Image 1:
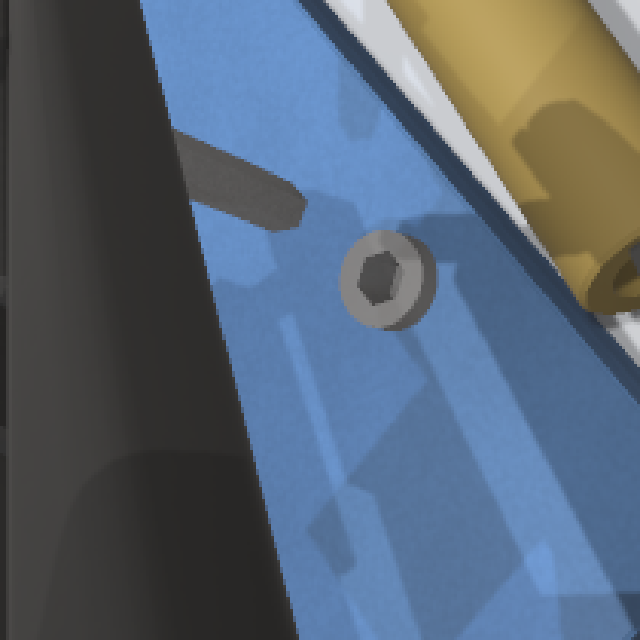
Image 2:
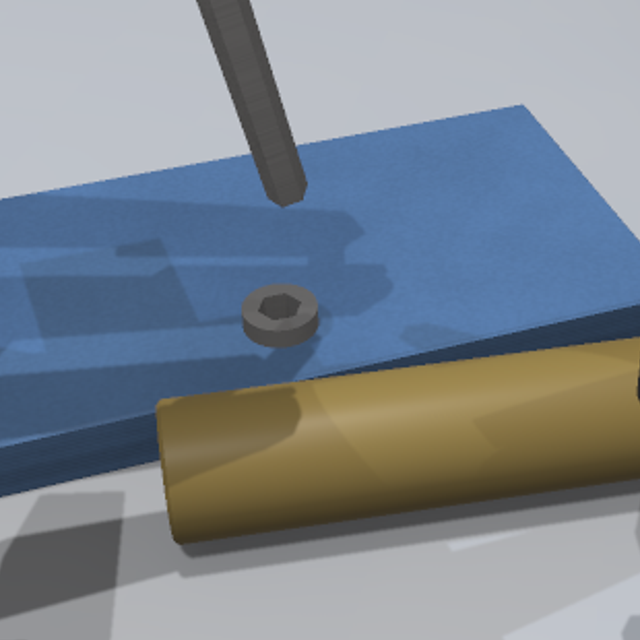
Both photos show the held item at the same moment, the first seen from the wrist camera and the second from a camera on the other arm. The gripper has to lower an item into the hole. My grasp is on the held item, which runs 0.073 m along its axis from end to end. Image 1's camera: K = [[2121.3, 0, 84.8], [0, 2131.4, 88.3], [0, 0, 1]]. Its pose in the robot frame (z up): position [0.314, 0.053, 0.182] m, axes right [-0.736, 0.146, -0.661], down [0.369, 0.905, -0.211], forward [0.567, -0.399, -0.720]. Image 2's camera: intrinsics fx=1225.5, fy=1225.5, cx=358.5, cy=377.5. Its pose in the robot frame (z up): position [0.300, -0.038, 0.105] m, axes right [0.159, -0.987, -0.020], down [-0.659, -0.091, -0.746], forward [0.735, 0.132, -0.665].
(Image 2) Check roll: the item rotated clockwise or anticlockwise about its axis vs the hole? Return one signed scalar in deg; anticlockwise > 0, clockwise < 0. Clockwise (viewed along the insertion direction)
-2
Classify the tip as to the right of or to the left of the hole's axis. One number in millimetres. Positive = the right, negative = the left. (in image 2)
2.0
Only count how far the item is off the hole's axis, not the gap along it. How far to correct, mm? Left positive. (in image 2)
2.0 mm
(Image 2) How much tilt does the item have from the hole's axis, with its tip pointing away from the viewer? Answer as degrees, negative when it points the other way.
13
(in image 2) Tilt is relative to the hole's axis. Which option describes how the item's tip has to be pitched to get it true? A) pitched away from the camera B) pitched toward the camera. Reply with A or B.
B
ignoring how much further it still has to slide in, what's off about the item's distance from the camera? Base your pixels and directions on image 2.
it's too close
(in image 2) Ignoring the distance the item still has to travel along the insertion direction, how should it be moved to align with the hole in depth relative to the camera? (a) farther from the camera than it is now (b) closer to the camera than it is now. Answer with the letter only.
a
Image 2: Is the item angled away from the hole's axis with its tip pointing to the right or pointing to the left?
Right
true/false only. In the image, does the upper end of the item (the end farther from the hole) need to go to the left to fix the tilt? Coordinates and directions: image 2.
false
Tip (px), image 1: [283, 207]
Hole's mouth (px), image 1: [380, 278]
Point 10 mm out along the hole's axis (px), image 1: [320, 262]
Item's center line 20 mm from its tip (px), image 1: [201, 172]
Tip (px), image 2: [288, 193]
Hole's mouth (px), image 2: [279, 306]
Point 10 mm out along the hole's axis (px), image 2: [274, 240]
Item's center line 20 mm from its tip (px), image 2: [242, 56]
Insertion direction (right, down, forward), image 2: [0.02, 0.75, 0.67]
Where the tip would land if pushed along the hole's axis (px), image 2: [297, 323]
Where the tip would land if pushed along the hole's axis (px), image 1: [398, 240]
